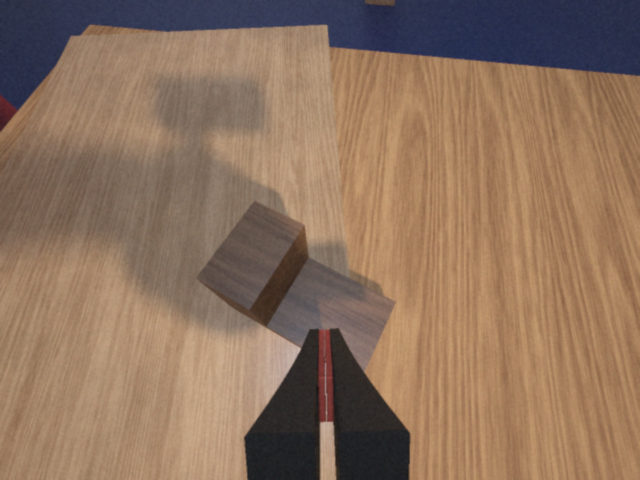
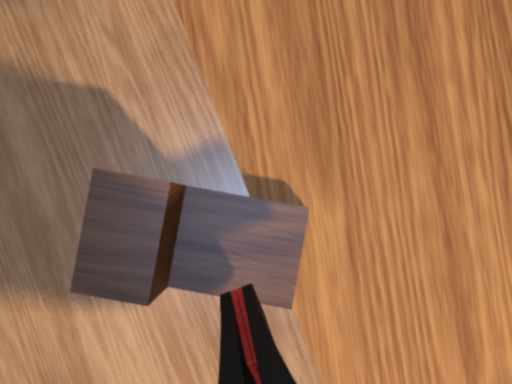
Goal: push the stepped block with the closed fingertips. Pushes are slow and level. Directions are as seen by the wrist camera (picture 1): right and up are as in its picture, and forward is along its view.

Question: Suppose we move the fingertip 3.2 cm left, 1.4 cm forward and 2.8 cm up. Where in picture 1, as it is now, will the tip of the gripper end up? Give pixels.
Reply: (257, 278)

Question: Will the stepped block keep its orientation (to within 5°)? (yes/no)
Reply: no
